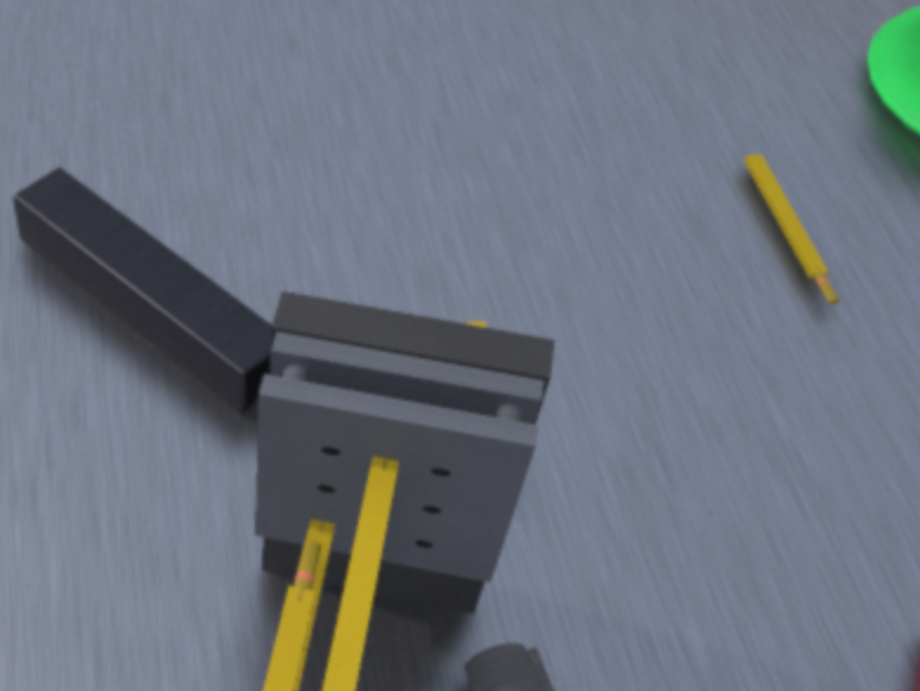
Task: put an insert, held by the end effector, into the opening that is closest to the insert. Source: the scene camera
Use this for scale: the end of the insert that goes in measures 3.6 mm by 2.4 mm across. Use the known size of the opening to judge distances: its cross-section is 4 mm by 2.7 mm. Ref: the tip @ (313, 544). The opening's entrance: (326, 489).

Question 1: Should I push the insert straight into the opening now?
Yes. It's lined up and straight, so slide it straight in.
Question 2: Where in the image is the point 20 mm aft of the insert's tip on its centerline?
(293, 626)
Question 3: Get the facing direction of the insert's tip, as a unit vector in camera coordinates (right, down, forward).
[0.22, -0.78, 0.59]
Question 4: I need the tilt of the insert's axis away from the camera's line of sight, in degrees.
58
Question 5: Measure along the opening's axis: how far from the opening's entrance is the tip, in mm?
14.1 mm
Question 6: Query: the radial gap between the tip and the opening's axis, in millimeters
0.1
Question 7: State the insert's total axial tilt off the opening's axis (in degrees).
0
